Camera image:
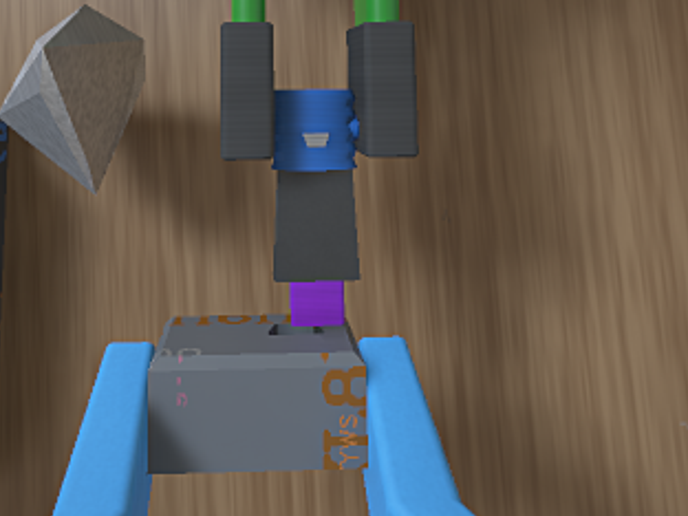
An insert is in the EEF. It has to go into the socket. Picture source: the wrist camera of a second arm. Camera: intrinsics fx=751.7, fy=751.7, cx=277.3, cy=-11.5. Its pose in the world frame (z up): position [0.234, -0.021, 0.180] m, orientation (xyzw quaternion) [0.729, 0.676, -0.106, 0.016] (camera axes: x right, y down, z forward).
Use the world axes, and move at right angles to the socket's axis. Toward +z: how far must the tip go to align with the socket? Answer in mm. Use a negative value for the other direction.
+0.8
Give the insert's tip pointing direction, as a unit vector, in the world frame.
[1.00, -0.05, 0.00]
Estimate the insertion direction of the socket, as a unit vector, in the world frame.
[1.00, -0.05, 0.00]
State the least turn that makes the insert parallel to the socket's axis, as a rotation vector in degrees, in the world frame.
[0, 0, 0]
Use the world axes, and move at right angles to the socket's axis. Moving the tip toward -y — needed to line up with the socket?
yes
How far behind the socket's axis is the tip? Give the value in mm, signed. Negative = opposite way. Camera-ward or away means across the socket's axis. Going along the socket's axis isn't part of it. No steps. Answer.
+0.3
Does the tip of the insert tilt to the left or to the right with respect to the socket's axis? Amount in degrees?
0°
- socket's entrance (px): [295, 328]
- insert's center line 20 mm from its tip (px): [314, 199]
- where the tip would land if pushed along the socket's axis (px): [316, 328]
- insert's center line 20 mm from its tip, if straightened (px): [314, 199]
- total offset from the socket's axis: 3.5 mm
